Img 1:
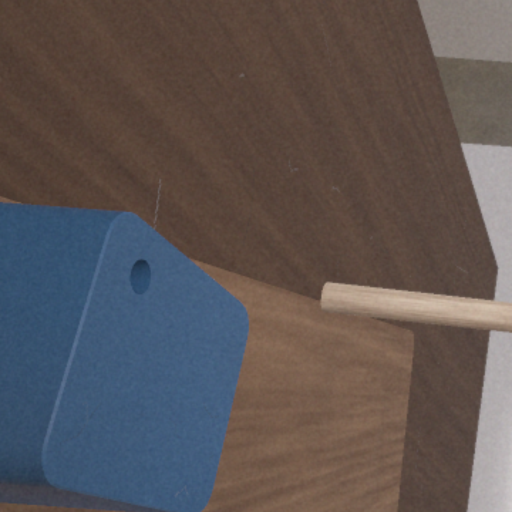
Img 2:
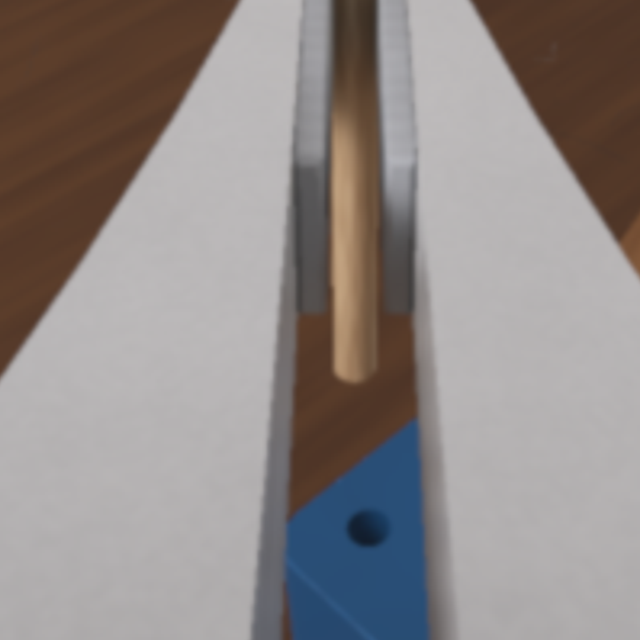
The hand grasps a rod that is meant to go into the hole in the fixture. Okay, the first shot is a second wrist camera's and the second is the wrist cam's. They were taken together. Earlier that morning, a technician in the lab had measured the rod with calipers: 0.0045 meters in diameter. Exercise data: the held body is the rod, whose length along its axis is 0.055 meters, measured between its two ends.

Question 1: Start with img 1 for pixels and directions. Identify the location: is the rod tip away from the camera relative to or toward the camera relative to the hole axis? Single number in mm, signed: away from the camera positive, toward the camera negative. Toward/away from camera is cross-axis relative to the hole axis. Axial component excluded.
-1.8
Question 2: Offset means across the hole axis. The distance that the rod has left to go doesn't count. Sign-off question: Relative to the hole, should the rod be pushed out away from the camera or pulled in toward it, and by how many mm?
Out away from the camera, 1.8 mm
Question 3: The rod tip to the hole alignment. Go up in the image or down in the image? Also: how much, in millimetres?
0.9 mm up
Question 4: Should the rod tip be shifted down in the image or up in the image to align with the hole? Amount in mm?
0.9 mm up
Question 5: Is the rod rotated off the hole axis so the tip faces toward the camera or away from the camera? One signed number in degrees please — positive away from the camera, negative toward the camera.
-3.0
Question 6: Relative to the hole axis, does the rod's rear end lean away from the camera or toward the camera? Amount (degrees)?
3.0 deg away
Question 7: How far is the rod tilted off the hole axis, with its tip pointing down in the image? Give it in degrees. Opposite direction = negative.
-2.1
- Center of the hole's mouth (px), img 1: [140, 276]
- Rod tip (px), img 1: [325, 297]
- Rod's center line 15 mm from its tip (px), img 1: [427, 308]
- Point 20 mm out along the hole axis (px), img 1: [274, 286]
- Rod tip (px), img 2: [355, 366]
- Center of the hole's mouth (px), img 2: [368, 528]
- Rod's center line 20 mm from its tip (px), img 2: [355, 218]
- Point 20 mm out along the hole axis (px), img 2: [359, 408]
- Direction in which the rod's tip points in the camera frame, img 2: [0.00, 0.88, 0.47]
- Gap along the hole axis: 28.5 mm
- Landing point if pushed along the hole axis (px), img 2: [368, 542]
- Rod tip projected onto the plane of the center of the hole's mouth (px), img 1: [133, 282]
